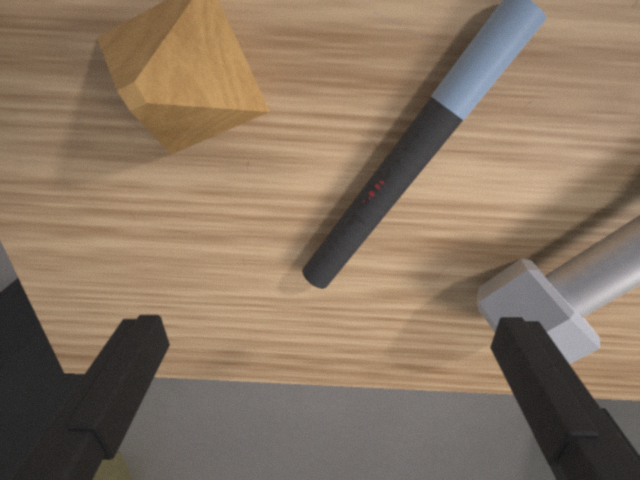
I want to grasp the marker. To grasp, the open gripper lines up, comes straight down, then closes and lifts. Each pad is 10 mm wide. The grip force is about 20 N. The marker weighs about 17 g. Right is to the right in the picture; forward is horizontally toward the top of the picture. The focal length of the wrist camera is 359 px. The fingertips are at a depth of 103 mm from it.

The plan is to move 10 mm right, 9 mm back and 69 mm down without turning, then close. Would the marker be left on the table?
Yes

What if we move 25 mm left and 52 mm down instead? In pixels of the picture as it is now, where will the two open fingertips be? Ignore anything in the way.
[155, 237] and [382, 237]

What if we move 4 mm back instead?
[169, 339] and [490, 342]

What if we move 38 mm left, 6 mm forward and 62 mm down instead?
[131, 214] and [350, 213]

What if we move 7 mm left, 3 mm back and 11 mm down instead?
[161, 310] and [455, 312]

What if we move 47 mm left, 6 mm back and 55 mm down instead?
[110, 245] and [328, 246]
